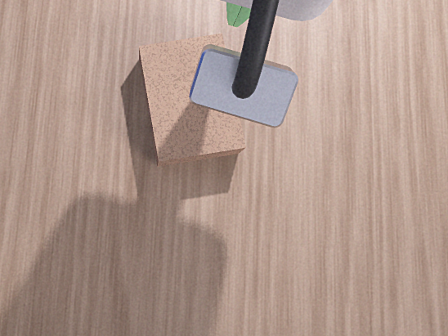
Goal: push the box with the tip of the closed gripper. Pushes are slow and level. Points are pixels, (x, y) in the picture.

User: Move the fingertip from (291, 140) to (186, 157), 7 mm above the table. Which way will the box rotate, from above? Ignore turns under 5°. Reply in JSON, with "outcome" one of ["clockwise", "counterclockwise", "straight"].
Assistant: {"outcome": "clockwise"}
